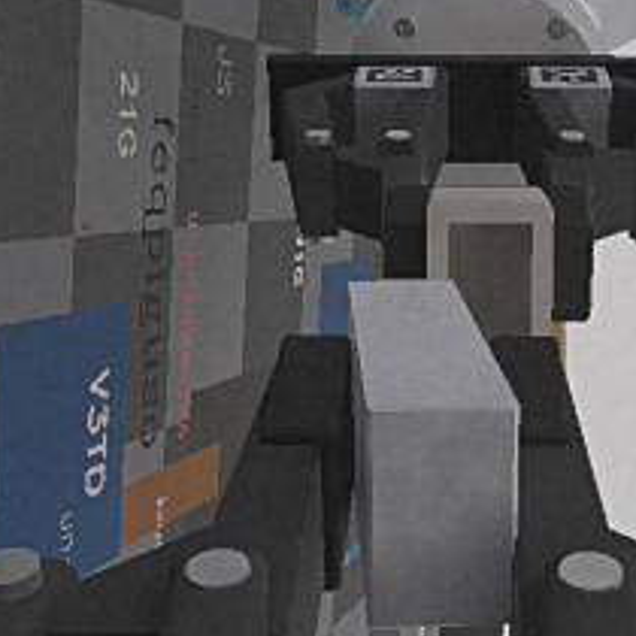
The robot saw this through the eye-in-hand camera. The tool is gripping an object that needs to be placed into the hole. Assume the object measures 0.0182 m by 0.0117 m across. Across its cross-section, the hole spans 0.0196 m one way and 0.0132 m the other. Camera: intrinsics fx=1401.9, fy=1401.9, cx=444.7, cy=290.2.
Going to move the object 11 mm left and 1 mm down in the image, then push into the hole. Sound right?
Not yet. That move goes the wrong way. Tilt the object's tail end 6 degrees left, pivoting on its tip. Move the object 11 mm right and 1 mm down in the image. Then push it straight in.

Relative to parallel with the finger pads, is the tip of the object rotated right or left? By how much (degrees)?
Left, 6 degrees
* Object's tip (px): [400, 358]
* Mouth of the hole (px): [489, 284]
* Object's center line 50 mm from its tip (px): [440, 508]
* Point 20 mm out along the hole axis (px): [492, 306]
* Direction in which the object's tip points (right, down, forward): [-0.09, -0.19, 0.98]

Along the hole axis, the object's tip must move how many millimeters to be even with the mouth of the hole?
Hard to tell from nearly end-on: probably 48 to 71 mm. A look from the side would settle it.
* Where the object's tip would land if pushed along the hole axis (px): [415, 279]
